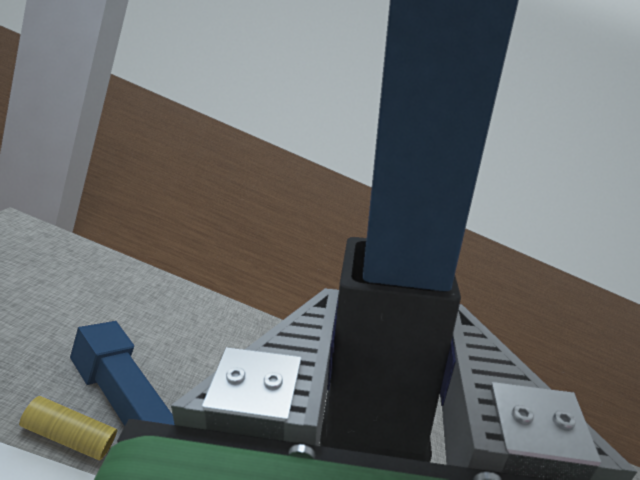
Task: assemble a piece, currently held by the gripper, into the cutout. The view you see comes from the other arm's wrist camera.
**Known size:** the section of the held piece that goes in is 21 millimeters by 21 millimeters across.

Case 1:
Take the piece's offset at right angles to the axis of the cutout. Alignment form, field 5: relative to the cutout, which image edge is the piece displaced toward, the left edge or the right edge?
Right edge
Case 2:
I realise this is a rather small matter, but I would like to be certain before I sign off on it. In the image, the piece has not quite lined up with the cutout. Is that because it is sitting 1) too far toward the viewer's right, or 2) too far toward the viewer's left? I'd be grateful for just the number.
1
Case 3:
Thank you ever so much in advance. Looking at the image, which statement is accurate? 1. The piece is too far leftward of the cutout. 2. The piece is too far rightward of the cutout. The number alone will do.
2
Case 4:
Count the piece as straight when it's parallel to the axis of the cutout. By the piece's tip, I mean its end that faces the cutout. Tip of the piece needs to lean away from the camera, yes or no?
No
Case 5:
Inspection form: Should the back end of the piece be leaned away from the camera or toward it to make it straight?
The back end should be leaned 9° away from the camera.
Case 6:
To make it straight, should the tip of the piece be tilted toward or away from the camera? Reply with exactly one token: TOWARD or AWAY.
TOWARD
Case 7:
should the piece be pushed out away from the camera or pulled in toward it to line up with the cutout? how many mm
pushed out away from the camera, 1.6 mm
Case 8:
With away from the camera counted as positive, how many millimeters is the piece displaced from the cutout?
-1.6 mm
